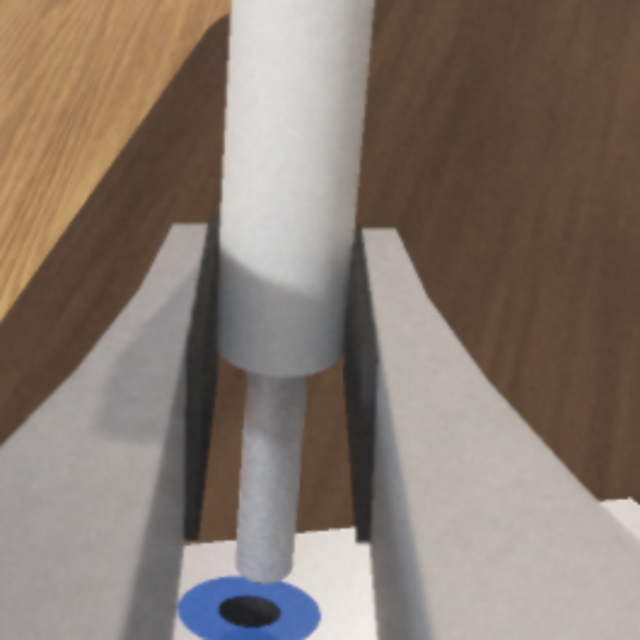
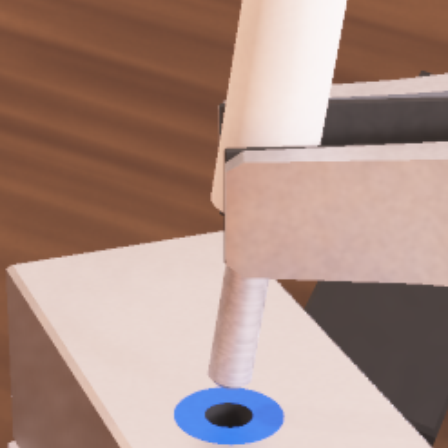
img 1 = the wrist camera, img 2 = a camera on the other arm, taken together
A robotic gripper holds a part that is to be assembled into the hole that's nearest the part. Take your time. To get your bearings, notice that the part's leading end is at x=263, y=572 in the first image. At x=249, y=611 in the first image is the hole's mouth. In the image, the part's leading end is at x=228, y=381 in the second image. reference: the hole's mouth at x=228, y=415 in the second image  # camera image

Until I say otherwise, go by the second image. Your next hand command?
Tilt the part's back end 8° to the left, pivoting on its leading end. Shift the part 0.8 mm nearer to the camera. Then push it straight in.
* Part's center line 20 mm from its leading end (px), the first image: x=281, y=316
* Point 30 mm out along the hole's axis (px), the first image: x=276, y=198
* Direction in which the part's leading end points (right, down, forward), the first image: [-0.06, 0.91, 0.41]
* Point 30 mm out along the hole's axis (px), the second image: x=233, y=110
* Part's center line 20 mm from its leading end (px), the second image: x=262, y=182
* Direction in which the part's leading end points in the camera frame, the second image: [-0.09, 0.90, 0.44]
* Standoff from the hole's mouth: 3.1 mm
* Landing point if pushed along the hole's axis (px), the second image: x=228, y=410
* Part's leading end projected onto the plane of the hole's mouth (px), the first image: x=260, y=612

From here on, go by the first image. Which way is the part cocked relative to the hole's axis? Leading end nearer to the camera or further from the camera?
Further

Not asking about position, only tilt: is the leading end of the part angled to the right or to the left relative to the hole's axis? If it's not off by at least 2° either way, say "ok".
ok
